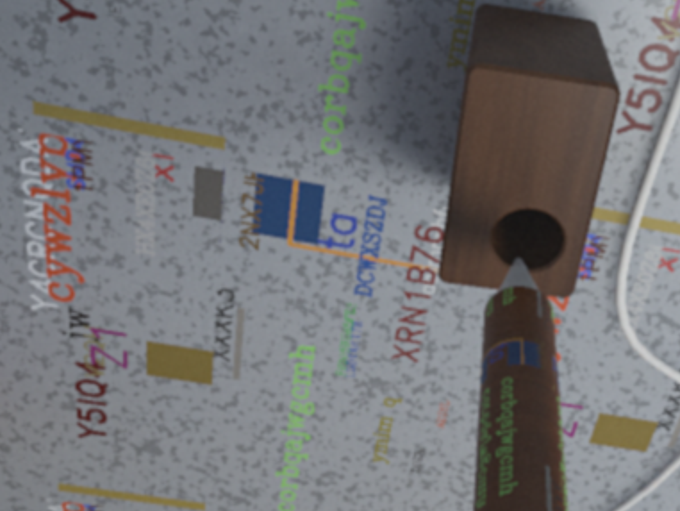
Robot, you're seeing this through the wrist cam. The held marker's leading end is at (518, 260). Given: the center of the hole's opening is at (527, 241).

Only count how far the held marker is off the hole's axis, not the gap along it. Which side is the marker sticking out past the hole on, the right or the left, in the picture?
left

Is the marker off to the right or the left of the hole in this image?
The left

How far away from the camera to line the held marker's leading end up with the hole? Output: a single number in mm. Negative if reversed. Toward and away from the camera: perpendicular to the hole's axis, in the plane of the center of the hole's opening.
-1.9

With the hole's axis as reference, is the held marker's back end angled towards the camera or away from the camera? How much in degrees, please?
0.0 deg

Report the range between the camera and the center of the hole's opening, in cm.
21.0 cm

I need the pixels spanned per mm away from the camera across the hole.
3.1

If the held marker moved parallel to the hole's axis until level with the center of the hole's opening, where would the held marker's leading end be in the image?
(518, 247)
